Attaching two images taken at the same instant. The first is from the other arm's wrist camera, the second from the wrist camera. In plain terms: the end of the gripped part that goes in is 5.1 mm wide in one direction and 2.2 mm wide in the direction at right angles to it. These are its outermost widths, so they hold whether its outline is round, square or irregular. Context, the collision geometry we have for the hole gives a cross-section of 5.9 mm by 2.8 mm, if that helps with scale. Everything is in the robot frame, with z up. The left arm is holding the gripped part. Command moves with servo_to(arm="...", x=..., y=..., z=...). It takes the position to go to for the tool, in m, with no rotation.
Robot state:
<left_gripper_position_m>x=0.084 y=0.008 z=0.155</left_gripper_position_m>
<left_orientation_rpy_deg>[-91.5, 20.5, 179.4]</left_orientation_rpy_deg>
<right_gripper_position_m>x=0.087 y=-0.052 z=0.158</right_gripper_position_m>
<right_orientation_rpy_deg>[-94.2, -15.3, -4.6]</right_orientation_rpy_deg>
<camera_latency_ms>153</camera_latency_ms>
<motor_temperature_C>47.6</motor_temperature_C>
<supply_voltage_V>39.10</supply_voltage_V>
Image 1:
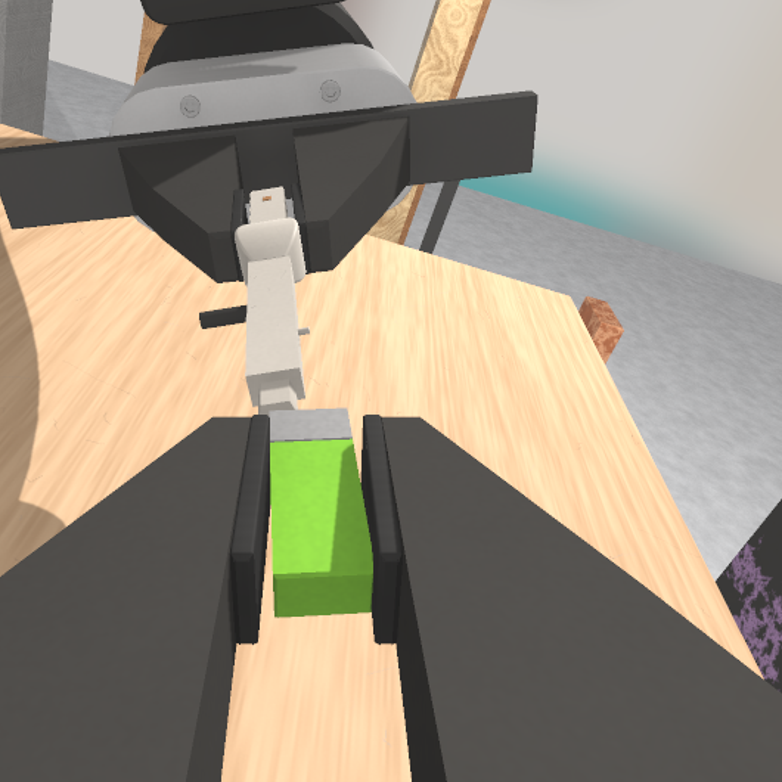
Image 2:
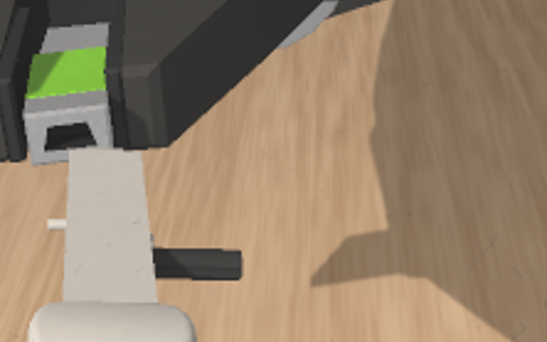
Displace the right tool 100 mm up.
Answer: servo_to(arm="right", x=0.087, y=-0.052, z=0.258)

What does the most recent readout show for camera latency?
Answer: 153 ms
